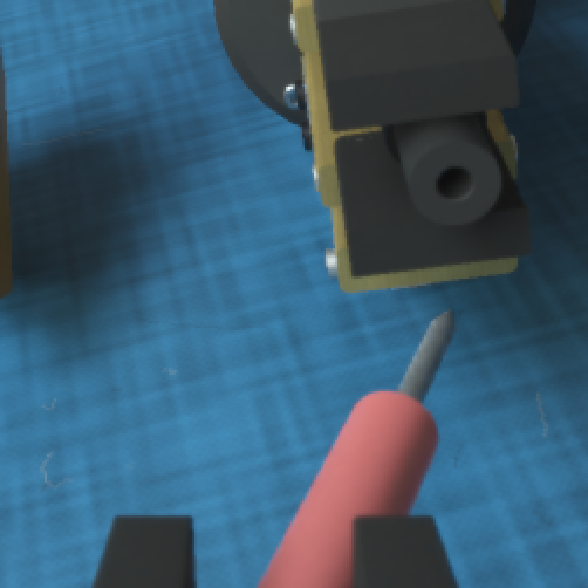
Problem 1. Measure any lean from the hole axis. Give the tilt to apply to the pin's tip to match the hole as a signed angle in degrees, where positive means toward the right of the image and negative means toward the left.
-19°
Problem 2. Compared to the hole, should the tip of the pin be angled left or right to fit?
Left.
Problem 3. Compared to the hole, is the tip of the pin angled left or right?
Right.
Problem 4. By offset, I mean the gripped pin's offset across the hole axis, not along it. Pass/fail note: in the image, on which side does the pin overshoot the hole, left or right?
Left
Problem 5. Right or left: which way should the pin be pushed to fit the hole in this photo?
It should be pushed to the right.
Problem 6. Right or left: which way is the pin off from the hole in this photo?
It's off to the left.
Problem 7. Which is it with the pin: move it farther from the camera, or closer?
Move it closer to the camera, 16.5 mm.
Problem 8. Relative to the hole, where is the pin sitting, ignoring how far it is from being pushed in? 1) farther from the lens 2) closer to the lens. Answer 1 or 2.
1
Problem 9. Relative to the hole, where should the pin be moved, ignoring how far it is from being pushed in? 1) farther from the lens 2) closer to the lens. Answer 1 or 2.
2
